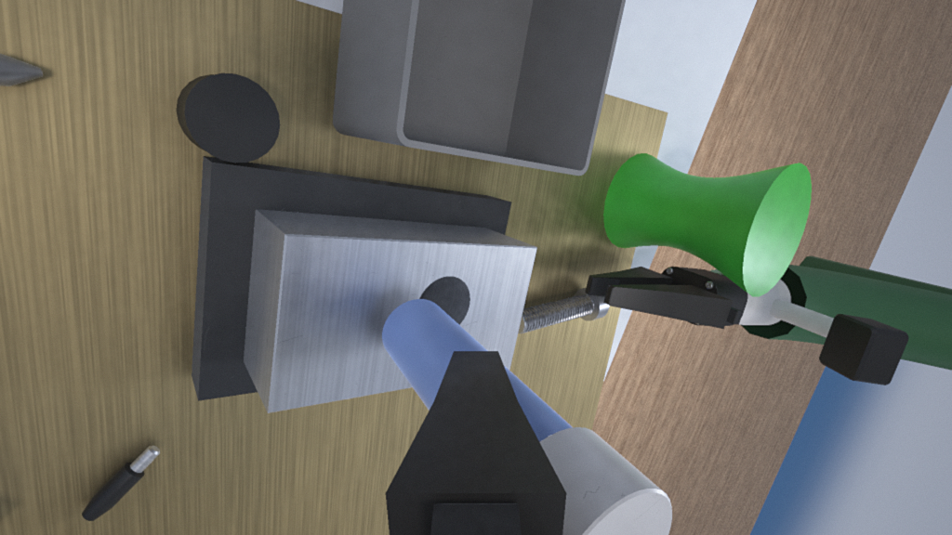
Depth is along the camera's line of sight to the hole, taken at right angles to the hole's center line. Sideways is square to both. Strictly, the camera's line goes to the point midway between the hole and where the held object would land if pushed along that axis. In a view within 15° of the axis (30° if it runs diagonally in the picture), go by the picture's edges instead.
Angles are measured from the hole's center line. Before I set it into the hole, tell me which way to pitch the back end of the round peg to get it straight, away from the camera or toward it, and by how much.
Away from the camera by 5°
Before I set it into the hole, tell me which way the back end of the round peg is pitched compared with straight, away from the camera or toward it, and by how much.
Toward the camera by 5°
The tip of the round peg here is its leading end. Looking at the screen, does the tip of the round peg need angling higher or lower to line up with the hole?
Lower
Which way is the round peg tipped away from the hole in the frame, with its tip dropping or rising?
rising
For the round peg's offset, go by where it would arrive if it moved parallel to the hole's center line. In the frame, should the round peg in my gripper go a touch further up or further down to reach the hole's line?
up
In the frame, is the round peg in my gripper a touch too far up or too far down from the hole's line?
down
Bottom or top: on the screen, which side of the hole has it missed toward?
bottom
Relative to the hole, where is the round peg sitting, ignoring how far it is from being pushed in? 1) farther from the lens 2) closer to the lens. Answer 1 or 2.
2
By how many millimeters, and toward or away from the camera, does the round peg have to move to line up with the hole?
12 mm away from the camera.
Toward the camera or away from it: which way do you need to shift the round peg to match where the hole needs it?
Away
